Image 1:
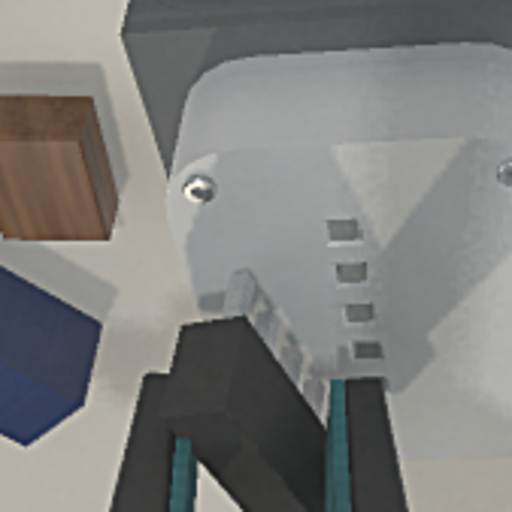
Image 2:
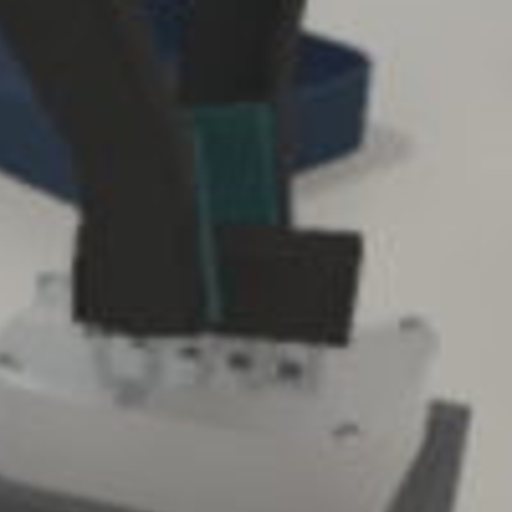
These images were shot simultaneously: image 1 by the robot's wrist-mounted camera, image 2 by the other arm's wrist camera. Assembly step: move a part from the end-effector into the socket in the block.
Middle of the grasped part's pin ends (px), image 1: [292, 350]
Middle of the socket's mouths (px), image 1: [359, 315]
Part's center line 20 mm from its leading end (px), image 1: [269, 473]
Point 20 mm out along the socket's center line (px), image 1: [349, 435]
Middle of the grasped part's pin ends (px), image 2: [205, 377]
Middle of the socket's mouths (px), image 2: [191, 351]
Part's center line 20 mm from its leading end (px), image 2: [216, 260]
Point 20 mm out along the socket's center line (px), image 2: [200, 231]
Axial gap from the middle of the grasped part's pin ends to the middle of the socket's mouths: 1.3 mm
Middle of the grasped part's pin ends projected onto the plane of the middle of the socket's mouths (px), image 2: [204, 385]
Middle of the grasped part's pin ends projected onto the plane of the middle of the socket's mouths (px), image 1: [293, 343]
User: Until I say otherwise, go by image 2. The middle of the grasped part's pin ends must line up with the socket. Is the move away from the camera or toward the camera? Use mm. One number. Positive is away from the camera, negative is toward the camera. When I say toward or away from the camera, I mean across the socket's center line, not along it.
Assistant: +11.1
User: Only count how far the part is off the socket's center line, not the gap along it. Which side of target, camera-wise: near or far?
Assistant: Near.
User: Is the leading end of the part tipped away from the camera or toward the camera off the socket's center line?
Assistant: Away
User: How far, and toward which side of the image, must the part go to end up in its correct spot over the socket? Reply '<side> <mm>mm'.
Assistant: left 2.3mm
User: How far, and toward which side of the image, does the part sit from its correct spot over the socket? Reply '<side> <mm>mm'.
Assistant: right 2.3mm
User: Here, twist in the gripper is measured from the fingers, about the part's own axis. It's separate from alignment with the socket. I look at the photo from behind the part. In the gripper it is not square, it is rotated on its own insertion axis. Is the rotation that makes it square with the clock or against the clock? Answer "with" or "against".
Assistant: with
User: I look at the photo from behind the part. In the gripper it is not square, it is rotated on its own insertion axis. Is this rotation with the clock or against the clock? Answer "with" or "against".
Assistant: against
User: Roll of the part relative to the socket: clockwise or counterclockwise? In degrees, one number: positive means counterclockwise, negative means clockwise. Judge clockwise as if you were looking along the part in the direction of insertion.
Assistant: +14
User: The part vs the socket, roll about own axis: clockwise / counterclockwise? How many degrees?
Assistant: Counterclockwise, 14 deg
